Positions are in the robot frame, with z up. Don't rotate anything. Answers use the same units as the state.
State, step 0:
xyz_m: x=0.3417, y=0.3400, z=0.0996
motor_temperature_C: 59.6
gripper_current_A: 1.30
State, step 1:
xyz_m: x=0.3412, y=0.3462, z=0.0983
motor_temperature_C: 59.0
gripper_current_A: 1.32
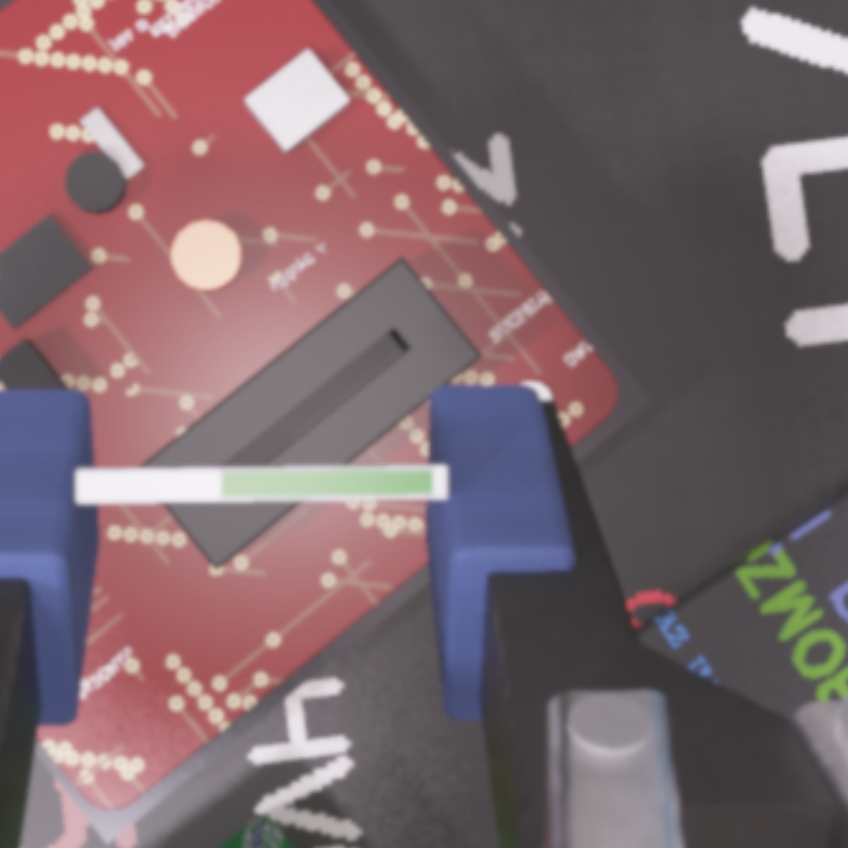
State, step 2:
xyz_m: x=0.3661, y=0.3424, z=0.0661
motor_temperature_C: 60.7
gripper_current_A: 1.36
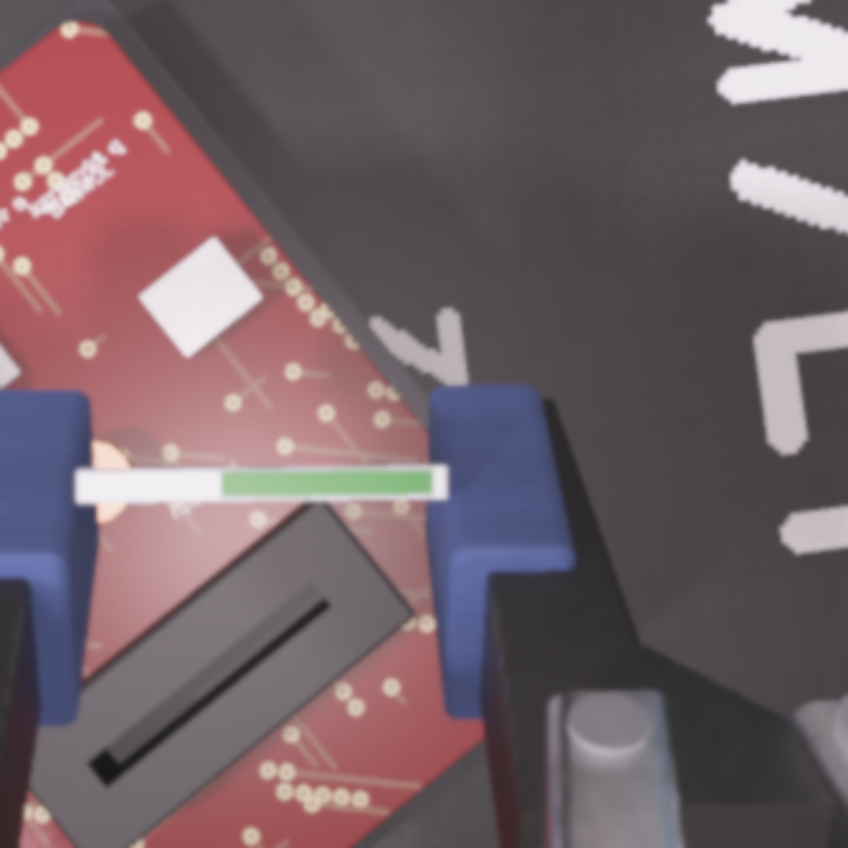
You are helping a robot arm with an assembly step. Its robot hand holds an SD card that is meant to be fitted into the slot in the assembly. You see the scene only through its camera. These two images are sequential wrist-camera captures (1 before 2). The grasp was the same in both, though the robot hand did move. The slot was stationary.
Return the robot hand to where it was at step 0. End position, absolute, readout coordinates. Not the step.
x=0.3417, y=0.3400, z=0.0996
